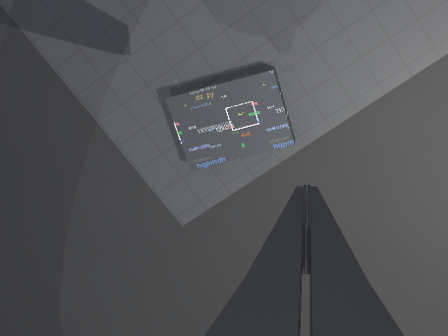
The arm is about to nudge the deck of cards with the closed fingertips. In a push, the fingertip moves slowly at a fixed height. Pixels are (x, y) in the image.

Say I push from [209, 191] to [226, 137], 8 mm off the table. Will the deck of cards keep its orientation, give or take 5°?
No
